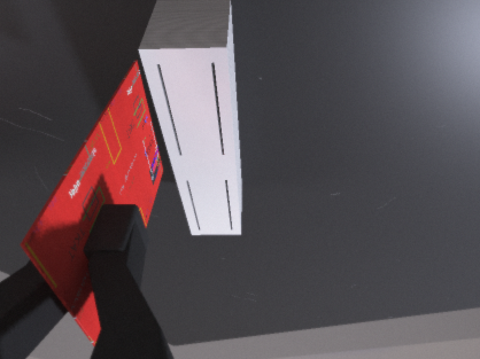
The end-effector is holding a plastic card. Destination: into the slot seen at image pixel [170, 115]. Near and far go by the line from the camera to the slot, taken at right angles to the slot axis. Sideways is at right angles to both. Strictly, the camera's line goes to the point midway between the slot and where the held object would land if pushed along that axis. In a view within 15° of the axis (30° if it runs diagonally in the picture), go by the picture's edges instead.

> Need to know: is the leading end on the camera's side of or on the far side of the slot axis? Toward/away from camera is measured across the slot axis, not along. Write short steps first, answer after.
Leading end at [150, 121], slot at [170, 115]
Gap along the axis ≈ 13.3 mm
Pushed straight in, it lands at [156, 101]
Its miss has a component of 9.2 px towards the camera
Scale that way ≈ 1.66 px/mm
Offset = 9.2 / 1.66 = 5.5 mm
So: camera's side
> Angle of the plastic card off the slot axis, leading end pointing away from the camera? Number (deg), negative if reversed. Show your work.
If it were straight, the plastic card would be seen about 44° from end-on
It's seen about 36° from end-on
Its tail end leans 44 - 36 = 8° towards the camera, so its leading end points away from the camera
So: 8
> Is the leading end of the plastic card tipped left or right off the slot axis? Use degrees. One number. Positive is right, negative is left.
4
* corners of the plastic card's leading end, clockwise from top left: [135, 63], [137, 63], [162, 167], [160, 167]
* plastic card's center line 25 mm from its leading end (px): [135, 158]
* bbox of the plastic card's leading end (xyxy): [135, 63, 162, 167]
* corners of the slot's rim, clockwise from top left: [157, 66], [160, 66], [181, 154], [179, 154]
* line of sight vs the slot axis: 42°
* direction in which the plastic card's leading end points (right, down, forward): [0.02, -0.66, 0.75]
